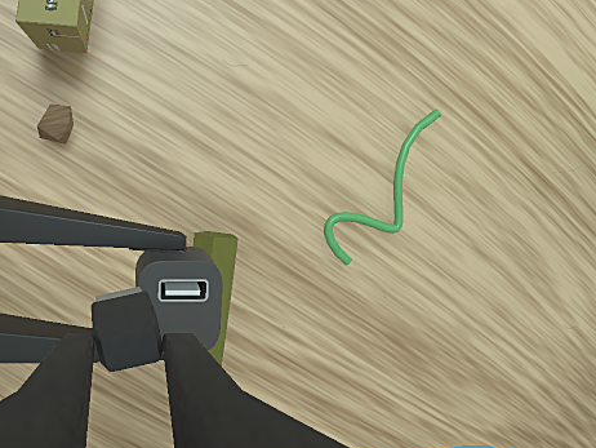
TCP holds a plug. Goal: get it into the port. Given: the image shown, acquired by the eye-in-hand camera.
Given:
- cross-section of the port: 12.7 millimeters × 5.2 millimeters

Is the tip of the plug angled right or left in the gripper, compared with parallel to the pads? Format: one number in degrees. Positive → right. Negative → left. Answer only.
-4.4
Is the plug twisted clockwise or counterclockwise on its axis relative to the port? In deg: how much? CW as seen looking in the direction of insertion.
11.7 deg counterclockwise
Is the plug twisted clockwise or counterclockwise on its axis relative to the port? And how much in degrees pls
11.7 deg counterclockwise
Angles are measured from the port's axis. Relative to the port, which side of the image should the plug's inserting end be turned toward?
Right
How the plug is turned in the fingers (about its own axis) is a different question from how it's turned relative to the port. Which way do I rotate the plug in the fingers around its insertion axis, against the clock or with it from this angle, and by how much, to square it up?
With the clock, 11.7°
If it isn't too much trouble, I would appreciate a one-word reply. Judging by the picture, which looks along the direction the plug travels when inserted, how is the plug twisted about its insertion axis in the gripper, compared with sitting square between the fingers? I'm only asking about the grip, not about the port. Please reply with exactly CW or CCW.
CCW
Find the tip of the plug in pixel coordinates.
(119, 298)
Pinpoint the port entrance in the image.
(183, 290)
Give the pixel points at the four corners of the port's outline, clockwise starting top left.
(160, 281), (206, 281), (205, 299), (160, 299)
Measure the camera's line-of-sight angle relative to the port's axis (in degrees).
19.3
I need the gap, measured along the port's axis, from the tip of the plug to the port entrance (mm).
5.3
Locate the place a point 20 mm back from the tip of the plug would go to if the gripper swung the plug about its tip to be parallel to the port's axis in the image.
(119, 326)
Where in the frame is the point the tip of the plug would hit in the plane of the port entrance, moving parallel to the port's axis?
(119, 292)
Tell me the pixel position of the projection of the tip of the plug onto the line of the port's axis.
(185, 296)
